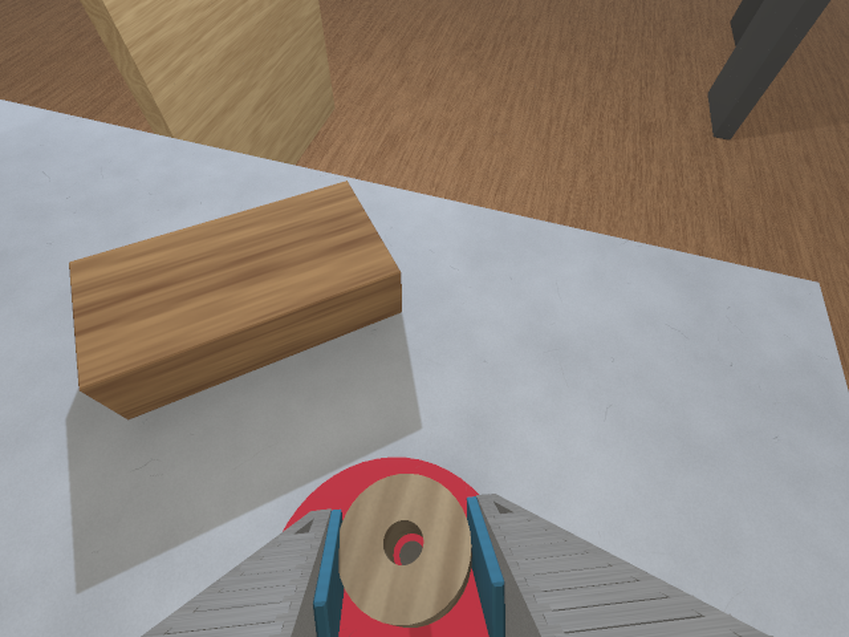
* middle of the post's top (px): [412, 554]
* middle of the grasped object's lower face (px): [411, 553]
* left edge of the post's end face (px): [405, 554]
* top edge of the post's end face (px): [412, 547]
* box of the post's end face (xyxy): [405, 547, 418, 562]
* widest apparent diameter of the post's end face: 15 px
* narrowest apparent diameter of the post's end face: 13 px
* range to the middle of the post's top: 12.4 cm
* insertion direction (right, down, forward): [-0.03, 0.53, 0.85]
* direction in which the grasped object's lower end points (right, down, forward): [0.10, 0.61, 0.79]
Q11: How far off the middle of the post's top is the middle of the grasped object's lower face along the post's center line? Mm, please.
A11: Unclear from nearly end-on: roughly 0 to 11 mm. A side view would settle it.
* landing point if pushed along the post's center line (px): [411, 554]
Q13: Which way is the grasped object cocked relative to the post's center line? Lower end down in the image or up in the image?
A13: down
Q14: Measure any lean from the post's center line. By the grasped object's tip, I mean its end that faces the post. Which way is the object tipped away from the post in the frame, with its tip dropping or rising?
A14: dropping
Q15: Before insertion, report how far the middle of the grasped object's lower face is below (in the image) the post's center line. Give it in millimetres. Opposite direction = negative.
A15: -0.1
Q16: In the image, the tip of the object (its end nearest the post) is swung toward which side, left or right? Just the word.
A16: right
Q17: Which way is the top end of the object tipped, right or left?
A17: It's tipped left.
